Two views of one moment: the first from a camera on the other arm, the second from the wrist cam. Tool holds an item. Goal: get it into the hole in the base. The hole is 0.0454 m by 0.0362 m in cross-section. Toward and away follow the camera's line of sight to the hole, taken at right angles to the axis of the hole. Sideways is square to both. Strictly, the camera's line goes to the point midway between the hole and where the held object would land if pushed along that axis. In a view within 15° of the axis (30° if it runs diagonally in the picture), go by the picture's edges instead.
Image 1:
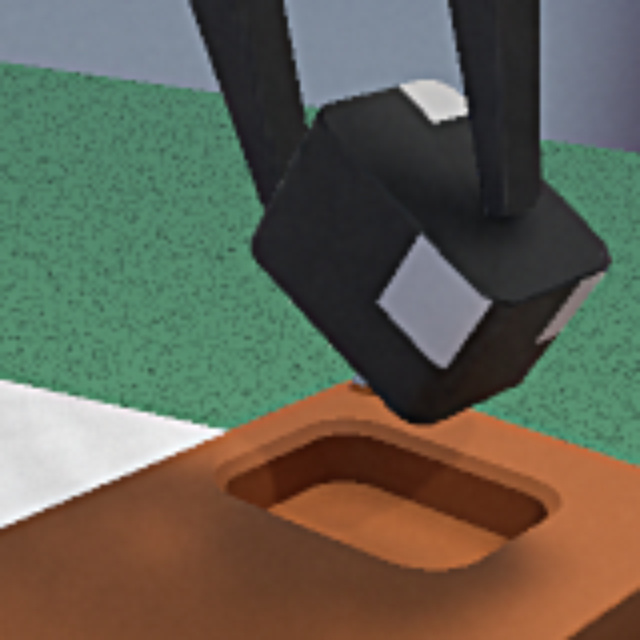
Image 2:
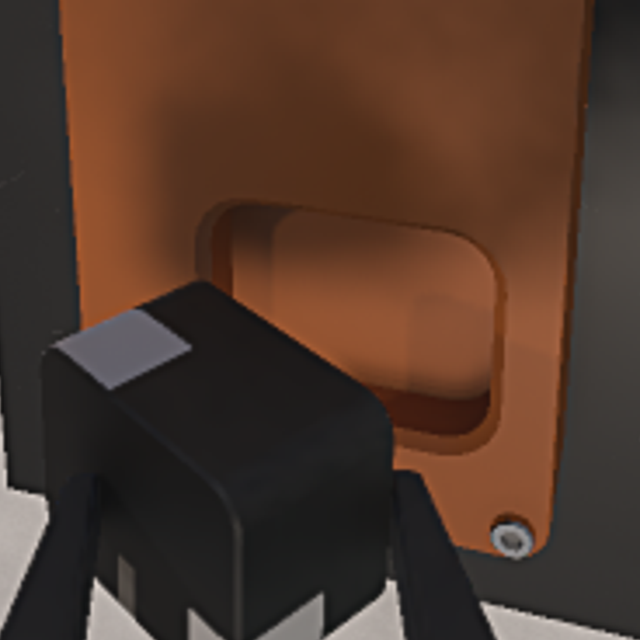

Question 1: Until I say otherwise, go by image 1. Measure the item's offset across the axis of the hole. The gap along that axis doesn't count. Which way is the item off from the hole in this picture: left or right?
left
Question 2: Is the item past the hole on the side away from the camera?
No
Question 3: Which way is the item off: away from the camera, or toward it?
toward
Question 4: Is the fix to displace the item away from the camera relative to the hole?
Yes
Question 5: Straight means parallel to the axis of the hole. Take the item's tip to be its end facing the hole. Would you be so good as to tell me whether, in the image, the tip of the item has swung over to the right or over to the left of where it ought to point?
It has swung 23° over to the left.
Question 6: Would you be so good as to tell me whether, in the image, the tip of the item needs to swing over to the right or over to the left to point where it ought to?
It needs to swing 23° over to the right.
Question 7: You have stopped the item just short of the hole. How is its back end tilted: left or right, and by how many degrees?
Right, 23°
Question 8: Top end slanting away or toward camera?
toward
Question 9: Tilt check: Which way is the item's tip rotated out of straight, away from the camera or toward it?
The tip is rotated 19° away from the camera.
